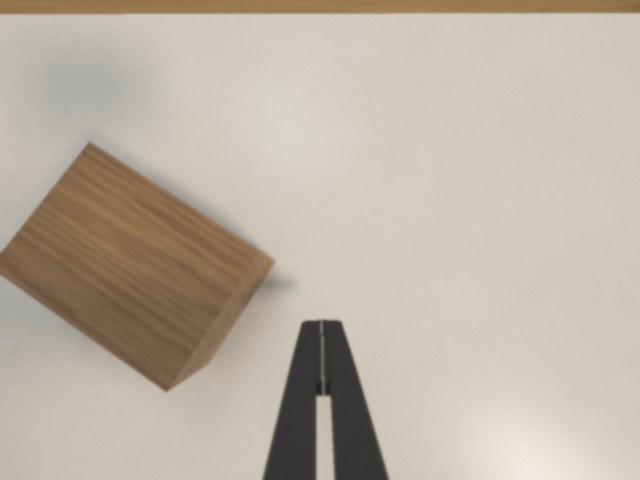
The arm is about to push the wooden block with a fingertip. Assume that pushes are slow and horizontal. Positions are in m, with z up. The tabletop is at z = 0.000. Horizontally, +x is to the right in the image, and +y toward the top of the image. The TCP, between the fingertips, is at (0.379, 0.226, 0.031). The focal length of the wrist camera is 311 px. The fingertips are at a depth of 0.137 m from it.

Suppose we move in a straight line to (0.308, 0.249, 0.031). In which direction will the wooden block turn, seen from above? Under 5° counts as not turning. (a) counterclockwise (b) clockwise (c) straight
c

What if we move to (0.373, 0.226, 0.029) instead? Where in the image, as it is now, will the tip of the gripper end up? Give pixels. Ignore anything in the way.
(307, 324)

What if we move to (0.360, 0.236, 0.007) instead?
(285, 299)

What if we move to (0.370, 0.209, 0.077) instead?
(292, 405)
